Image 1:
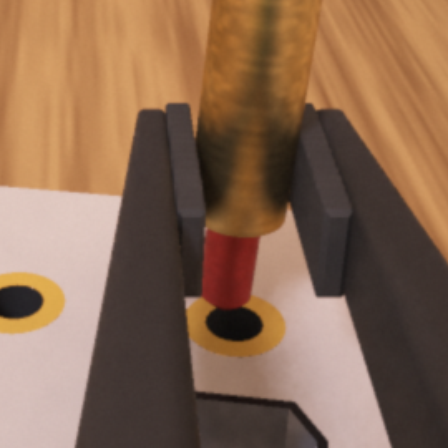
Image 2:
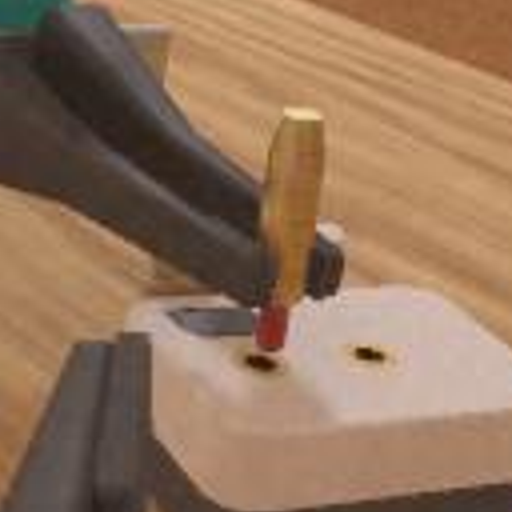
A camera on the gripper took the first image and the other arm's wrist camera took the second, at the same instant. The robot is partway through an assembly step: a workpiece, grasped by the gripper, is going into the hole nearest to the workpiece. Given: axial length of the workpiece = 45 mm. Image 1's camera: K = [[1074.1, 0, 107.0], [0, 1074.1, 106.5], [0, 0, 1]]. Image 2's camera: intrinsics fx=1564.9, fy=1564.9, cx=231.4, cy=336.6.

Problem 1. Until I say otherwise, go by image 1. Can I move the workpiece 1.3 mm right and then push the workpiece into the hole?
Not yet. Tilt the workpiece's tail end 3.8 degrees left, pivoting on its tip. Then make that move, and guide it straight in.
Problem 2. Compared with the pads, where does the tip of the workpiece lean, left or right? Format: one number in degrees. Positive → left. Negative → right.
3.8
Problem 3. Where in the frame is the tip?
[223, 298]
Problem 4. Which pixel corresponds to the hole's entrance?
[234, 323]
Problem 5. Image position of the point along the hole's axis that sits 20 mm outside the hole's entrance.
[245, 159]
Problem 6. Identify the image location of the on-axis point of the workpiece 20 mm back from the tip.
[247, 130]
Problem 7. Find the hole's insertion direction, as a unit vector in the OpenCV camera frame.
[0.00, 0.89, 0.46]
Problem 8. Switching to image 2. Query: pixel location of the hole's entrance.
[260, 363]
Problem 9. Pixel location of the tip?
[269, 347]
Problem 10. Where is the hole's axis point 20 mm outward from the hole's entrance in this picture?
[280, 263]
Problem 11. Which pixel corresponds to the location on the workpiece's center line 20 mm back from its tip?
[283, 248]
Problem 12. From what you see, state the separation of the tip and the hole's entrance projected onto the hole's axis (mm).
3.1
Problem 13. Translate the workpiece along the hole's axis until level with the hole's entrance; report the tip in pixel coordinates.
[266, 363]
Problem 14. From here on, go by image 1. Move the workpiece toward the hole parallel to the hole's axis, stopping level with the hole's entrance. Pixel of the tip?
[222, 322]
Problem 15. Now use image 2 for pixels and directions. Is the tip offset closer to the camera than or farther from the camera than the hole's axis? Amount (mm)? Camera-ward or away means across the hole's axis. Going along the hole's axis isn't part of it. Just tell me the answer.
0.7 mm farther
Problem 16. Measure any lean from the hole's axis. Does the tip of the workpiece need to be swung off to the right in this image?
No.
